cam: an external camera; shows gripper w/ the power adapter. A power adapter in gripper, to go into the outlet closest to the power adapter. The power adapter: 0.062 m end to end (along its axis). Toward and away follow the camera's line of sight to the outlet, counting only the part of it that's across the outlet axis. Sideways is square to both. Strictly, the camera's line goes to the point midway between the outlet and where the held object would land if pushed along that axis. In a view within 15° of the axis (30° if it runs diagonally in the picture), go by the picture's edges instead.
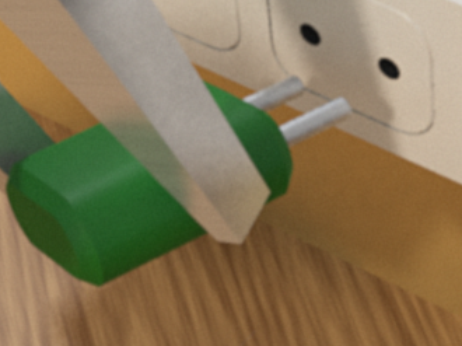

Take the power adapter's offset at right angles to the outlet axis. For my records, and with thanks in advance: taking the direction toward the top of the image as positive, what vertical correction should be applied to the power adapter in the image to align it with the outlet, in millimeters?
+2.5 mm
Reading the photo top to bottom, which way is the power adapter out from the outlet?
Toward the bottom
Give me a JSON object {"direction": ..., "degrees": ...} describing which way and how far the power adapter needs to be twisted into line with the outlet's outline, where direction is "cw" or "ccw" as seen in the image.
{"direction": "cw", "degrees": 22}
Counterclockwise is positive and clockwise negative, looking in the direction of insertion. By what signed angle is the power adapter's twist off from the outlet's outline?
+22°
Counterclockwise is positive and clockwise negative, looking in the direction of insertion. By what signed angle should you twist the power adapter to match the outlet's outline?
-22°
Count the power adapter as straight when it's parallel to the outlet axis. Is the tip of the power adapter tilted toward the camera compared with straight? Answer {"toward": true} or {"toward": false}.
{"toward": true}
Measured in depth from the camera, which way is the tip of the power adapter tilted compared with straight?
Toward the camera
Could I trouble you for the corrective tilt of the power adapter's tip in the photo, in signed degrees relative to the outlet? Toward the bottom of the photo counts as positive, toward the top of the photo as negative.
-17°
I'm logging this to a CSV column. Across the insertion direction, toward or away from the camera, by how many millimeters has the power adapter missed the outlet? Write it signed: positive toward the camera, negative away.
-3.6
